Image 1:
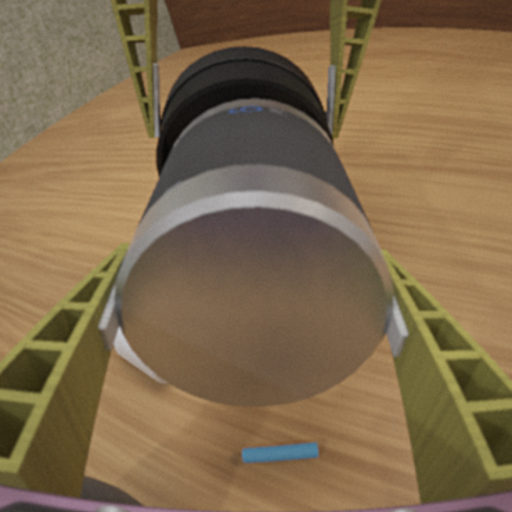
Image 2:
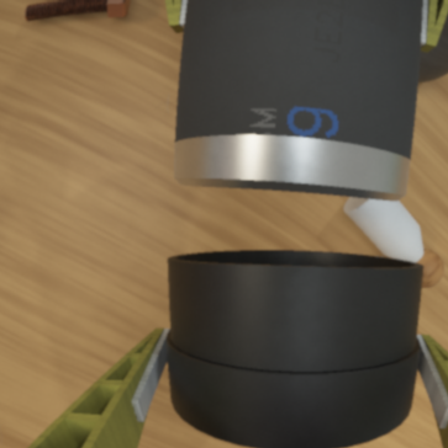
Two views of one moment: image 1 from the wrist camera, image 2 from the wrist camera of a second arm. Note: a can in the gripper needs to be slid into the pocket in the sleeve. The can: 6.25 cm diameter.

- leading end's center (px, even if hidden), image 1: (253, 182)
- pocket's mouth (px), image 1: (245, 163)
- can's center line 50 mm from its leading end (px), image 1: (254, 261)
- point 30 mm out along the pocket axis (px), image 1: (248, 206)
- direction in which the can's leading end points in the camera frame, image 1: [0.01, -0.62, 0.78]
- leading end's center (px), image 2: (289, 187)
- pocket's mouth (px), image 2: (295, 255)
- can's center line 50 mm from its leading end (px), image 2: (303, 20)
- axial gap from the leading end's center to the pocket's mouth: 19.4 mm
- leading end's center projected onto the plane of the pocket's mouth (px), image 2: (288, 256)
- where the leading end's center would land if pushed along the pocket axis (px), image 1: (251, 155)
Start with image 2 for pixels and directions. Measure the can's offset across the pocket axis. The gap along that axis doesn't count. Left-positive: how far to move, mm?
-2.1 mm
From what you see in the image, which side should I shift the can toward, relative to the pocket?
The right
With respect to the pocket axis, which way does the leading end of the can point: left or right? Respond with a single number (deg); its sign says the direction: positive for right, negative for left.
-3
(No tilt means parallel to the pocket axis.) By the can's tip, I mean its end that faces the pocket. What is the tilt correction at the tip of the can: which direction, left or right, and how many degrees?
Right, 3°
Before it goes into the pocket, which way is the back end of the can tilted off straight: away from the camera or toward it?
The back end is tilted 8° toward the camera.
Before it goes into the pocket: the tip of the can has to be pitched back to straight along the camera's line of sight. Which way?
Toward the lens
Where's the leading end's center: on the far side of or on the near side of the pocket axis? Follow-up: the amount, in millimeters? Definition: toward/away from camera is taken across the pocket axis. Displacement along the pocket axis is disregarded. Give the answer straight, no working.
near side, 3.3 mm
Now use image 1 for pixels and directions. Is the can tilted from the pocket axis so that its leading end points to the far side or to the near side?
far side
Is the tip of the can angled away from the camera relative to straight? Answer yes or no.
yes
